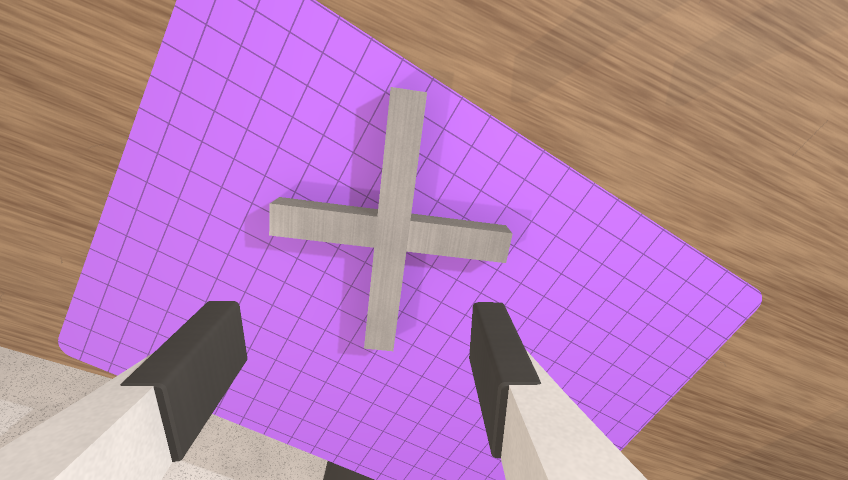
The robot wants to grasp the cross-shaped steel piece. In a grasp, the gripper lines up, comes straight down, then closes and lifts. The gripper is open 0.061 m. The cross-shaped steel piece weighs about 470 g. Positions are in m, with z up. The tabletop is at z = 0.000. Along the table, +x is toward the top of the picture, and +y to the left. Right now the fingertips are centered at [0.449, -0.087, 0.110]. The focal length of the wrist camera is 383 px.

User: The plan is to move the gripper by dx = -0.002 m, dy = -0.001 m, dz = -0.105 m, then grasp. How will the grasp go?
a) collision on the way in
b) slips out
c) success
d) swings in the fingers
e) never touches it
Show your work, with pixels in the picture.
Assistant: Open fingertips: [328, 225] and [442, 227]
Their height above the table: 0.005 m
Way in: a finger hits the cross-shaped steel piece at [320, 214].
Answer: a

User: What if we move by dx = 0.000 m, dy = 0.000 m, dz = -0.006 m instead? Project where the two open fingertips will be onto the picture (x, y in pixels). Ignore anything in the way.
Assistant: [252, 320] and [467, 321]

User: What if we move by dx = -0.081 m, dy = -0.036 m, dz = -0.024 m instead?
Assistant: [391, 473] and [542, 471]
